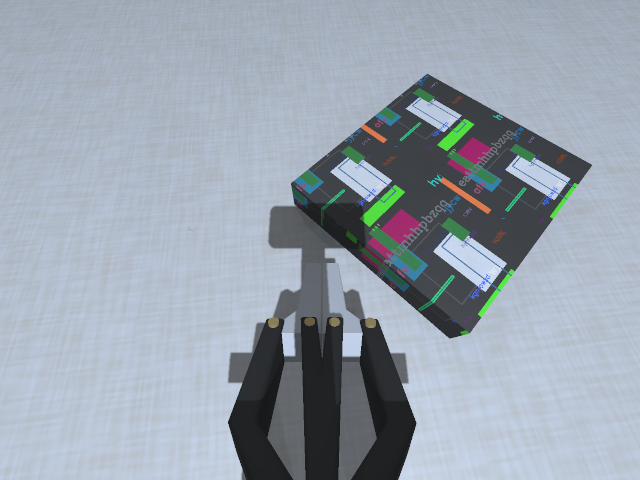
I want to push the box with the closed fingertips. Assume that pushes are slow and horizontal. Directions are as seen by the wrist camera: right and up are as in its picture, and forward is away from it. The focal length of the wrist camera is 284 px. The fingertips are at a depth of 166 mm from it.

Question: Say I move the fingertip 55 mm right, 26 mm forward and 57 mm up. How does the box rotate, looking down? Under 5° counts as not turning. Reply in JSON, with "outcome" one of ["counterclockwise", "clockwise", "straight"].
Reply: {"outcome": "clockwise"}

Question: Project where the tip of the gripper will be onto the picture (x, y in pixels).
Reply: (402, 186)

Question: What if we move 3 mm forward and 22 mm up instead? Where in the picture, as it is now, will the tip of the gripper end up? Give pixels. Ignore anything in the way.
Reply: (322, 237)

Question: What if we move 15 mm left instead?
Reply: (296, 275)

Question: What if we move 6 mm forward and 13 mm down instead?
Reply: (322, 295)
